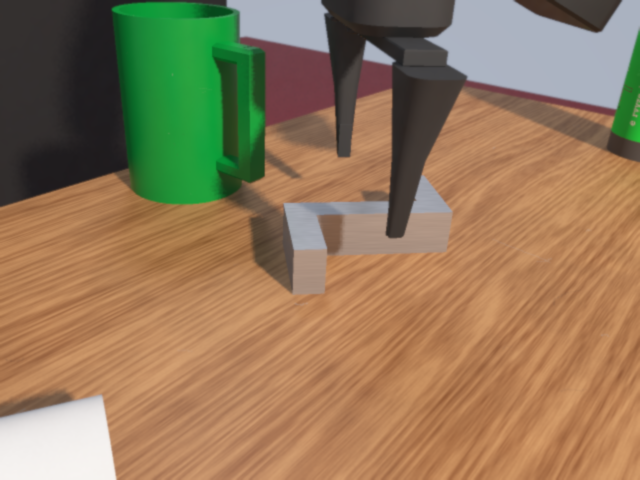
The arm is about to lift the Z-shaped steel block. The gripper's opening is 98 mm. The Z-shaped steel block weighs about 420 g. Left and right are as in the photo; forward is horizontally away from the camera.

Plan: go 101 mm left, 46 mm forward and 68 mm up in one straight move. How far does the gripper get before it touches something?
About 72 mm
